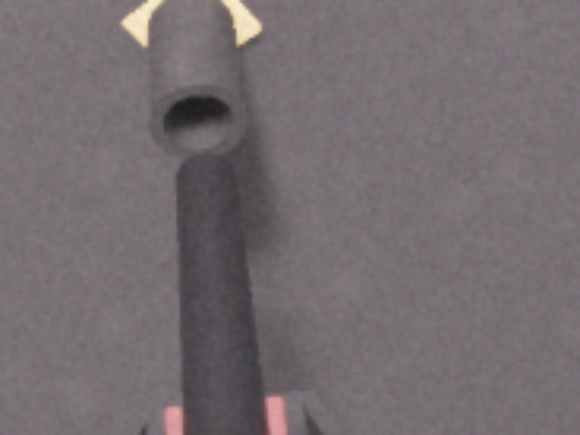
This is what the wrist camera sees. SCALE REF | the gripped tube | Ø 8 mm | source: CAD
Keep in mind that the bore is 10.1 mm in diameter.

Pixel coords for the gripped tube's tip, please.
(206, 179)

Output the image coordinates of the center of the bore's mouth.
(198, 122)

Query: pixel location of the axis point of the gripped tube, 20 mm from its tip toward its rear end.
(214, 287)

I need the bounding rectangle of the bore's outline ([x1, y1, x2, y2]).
[162, 95, 233, 149]

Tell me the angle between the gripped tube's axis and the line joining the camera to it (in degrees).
36°

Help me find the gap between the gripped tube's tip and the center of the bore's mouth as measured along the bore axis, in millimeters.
11.4 mm

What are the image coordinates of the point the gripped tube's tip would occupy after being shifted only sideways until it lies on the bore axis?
(202, 183)

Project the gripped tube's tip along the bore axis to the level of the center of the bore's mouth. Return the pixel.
(201, 118)

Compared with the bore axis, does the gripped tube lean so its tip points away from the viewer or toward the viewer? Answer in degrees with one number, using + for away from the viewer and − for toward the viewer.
10

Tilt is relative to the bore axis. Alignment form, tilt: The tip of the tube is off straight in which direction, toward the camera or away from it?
The tip is off straight by 10° away from the camera.

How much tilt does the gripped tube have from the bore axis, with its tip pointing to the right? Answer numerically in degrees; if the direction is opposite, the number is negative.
0
